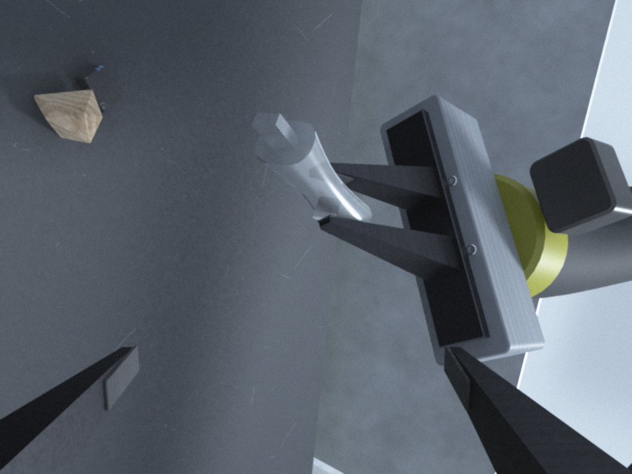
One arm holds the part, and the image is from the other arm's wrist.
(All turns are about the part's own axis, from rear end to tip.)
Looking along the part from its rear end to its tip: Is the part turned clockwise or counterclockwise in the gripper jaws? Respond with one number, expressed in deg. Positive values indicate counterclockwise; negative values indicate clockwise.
26
